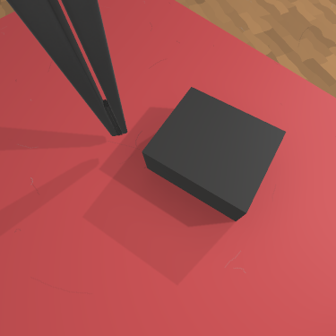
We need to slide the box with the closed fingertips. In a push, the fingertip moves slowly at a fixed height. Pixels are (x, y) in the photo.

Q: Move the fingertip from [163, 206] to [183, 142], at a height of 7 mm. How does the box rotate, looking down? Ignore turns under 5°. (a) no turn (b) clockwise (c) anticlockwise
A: b
